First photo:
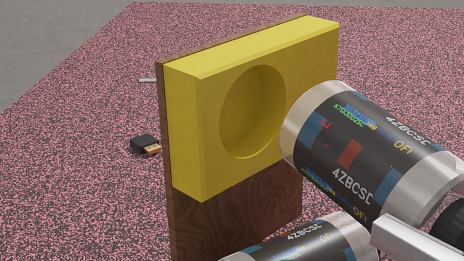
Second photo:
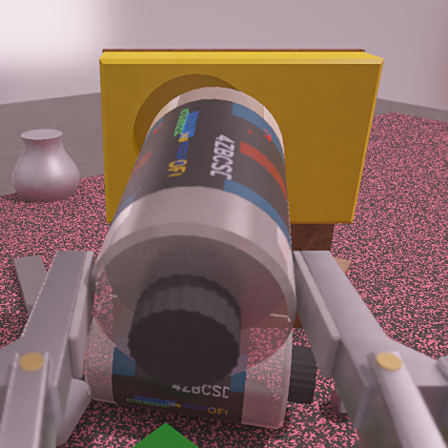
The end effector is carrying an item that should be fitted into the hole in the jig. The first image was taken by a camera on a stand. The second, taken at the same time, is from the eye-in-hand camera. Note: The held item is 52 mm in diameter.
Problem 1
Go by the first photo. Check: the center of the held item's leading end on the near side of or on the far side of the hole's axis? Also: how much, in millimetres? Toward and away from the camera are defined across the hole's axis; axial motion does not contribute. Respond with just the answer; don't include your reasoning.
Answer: Far side, 0.7 mm

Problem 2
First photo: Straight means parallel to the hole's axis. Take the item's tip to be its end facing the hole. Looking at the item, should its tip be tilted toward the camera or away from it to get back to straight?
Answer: toward

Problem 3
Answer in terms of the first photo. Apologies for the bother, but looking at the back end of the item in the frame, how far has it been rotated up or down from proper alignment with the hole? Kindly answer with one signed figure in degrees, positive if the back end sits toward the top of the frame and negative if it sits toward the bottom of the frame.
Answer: -13°

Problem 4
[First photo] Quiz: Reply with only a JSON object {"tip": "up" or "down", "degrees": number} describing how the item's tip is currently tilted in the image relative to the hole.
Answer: {"tip": "up", "degrees": 13}
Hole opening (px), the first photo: (254, 112)
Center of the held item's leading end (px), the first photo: (314, 121)
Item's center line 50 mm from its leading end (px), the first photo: (382, 172)
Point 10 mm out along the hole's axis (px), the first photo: (267, 117)
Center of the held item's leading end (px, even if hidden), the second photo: (213, 152)
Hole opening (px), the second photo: (194, 139)
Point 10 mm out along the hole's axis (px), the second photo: (196, 144)
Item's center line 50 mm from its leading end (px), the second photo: (202, 224)
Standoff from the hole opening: 40.5 mm
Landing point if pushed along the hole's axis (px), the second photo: (204, 127)
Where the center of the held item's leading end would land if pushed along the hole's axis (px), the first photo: (259, 101)
